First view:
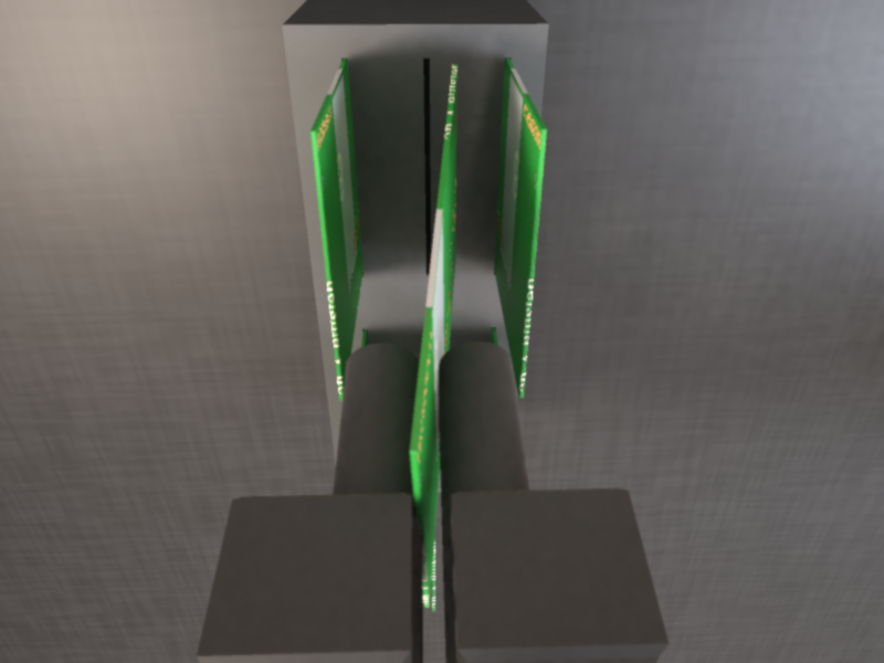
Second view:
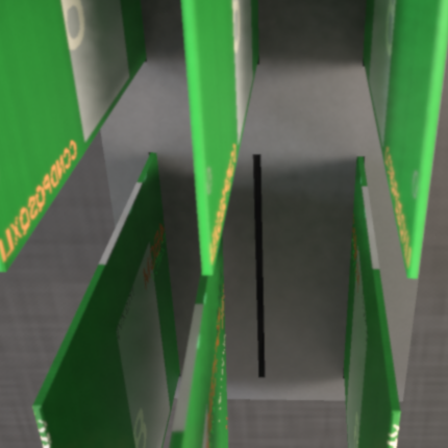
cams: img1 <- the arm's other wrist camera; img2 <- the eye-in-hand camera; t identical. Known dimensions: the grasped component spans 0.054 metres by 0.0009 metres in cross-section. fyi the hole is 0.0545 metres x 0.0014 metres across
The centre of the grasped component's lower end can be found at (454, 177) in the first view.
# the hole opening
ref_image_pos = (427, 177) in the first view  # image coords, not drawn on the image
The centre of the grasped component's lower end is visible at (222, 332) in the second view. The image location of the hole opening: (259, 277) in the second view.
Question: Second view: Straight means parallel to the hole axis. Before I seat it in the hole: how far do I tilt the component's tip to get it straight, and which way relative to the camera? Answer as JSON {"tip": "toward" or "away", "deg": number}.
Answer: {"tip": "toward", "deg": 17}

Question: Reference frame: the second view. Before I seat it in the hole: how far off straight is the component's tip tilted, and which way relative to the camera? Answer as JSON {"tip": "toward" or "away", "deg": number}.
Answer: {"tip": "away", "deg": 17}

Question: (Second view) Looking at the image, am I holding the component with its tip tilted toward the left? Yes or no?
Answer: Yes

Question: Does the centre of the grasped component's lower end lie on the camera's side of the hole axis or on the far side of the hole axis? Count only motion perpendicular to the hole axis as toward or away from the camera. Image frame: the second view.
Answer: far side

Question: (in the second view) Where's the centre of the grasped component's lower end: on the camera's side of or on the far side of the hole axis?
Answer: far side

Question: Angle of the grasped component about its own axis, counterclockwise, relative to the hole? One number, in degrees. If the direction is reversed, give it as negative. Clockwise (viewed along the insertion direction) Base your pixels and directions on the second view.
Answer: 0
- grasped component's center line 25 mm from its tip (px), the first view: (447, 253)
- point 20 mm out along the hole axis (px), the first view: (428, 210)
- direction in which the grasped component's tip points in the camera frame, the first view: [0.07, -0.77, 0.64]
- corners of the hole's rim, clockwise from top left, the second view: (252, 158), (261, 158), (265, 374), (258, 374)
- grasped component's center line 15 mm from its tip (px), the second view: (218, 379)
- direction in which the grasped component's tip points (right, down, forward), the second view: [-0.10, -0.19, 0.98]
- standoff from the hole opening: 10.5 mm
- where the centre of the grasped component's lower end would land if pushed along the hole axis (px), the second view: (229, 292)
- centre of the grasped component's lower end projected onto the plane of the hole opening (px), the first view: (452, 161)

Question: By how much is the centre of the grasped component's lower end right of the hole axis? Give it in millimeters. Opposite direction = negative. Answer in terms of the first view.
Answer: 6.2

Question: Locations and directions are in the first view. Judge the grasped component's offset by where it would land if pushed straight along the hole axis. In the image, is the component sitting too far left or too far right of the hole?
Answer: Right

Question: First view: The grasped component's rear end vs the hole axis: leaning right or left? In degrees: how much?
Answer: 6 degrees left

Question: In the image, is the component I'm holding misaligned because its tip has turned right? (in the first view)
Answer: Yes
